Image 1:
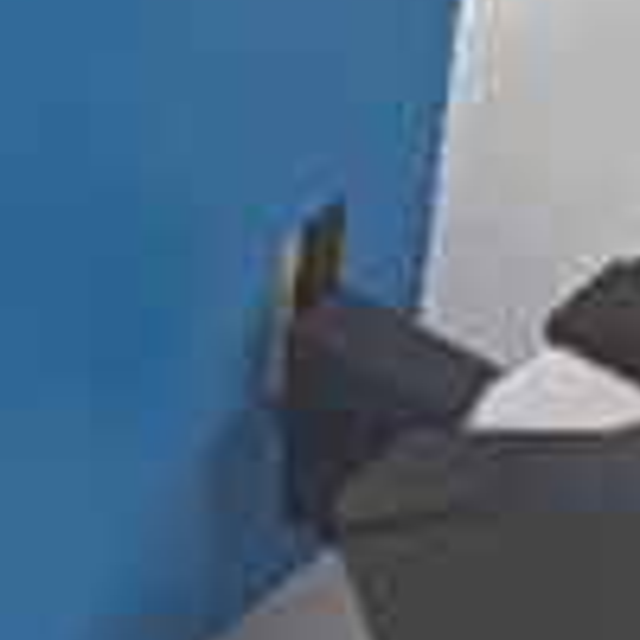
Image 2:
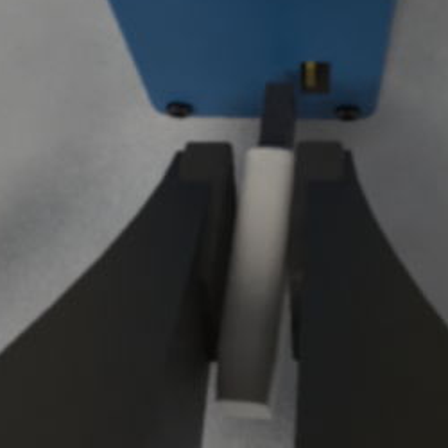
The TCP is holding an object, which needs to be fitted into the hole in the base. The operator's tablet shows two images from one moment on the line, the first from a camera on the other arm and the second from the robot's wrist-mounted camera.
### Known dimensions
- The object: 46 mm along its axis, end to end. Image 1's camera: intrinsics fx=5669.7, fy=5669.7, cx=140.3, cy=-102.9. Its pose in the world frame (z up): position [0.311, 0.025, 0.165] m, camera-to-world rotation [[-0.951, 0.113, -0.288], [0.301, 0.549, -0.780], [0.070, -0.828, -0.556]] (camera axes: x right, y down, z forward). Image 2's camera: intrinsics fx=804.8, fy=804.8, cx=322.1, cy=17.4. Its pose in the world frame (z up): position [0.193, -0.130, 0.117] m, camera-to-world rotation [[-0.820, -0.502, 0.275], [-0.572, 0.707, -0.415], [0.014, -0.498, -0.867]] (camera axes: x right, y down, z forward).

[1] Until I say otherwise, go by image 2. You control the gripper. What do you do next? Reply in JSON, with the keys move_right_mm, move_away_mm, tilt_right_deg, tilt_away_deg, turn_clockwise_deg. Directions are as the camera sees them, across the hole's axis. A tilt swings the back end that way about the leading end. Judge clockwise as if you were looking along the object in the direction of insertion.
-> {"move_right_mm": 5.4, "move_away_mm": 0.0, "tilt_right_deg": 4, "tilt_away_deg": 3, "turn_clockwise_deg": 1}
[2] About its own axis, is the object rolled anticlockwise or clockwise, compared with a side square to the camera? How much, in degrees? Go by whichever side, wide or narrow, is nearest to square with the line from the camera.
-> Anticlockwise, 6°
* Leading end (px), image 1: [308, 400]
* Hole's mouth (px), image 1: [307, 314]
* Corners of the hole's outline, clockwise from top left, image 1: [287, 235], [348, 190], [326, 390], [266, 436]
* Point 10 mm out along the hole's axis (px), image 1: [472, 403]
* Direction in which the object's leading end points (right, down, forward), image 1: [-0.74, -0.36, 0.56]
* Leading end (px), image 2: [282, 100]
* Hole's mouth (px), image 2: [315, 78]
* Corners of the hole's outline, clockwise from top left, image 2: [300, 61], [331, 61], [329, 94], [301, 93]
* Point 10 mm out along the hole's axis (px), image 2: [314, 134]
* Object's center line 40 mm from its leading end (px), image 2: [251, 358]
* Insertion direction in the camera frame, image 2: [0.01, -0.87, 0.50]
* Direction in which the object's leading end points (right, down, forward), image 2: [0.08, -0.83, 0.55]
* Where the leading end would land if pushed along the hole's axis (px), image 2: [283, 77]
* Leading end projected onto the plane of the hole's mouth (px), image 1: [240, 363]
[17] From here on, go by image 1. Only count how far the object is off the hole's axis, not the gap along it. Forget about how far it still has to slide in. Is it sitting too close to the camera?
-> Yes
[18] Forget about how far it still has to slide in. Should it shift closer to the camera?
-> No
